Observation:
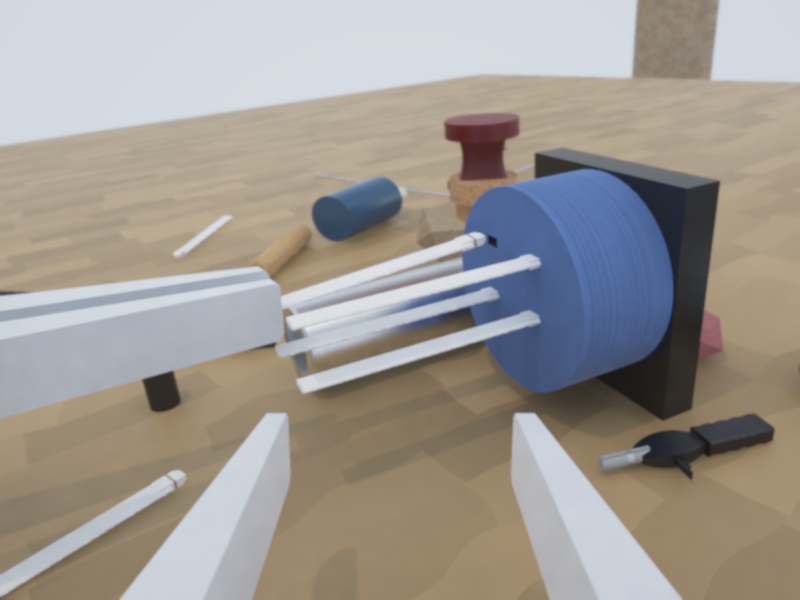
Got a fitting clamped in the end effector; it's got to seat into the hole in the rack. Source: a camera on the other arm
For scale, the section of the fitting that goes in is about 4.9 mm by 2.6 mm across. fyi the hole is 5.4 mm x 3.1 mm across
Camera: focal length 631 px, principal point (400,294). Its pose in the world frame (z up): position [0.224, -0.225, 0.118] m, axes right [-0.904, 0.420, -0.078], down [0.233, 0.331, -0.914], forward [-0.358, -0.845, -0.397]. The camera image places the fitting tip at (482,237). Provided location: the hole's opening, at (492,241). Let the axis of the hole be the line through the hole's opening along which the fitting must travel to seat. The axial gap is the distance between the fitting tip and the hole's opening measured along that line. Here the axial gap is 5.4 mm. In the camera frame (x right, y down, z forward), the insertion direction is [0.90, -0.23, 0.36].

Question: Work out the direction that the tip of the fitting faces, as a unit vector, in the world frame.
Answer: [-0.99, 0.05, 0.11]

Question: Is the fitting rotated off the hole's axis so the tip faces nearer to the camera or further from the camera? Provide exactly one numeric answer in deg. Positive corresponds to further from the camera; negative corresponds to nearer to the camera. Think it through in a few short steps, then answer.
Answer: If it were straight, the fitting would be seen about 61° from end-on
It's seen about 66° from end-on
Its back end leans 66 - 61 = 5° further from the camera, so its tip points nearer to the camera
So: -5

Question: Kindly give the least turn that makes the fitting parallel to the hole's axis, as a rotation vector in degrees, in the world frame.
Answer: [0, -6, 3]

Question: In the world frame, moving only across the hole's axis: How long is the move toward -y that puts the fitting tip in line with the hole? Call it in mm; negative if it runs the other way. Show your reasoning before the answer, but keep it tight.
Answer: Move toward the bottom of the picture ≈ 1.9 mm, along [0.00, 0.37, -0.93]
Move further from the camera ≈ 4.3 mm, along [0.00, -0.93, -0.37]
y: 1.9 × 0.37 + 4.3 × -0.93 = -3.3 mm
So: 3.3

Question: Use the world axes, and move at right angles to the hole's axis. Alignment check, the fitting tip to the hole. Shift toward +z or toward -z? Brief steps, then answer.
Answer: Move toward the bottom of the picture ≈ 1.9 mm, along [0.00, 0.37, -0.93]
Move further from the camera ≈ 4.3 mm, along [0.00, -0.93, -0.37]
z: 1.9 × -0.93 + 4.3 × -0.37 = -3.4 mm
So: -z

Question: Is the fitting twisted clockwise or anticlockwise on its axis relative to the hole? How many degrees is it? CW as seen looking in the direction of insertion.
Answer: Unclear from this view: probably between 12° clockwise and 17° anticlockwise. I'd look again from closer, or from another side.

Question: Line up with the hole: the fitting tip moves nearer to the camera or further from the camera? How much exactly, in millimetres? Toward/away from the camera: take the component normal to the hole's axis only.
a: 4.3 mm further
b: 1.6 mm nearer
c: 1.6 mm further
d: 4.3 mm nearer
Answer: a

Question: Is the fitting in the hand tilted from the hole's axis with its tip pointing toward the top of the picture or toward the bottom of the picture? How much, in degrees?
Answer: up, 5°
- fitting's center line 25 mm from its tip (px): (408,261)
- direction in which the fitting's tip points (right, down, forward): [0.91, -0.31, 0.27]
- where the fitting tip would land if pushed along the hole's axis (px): (498,233)
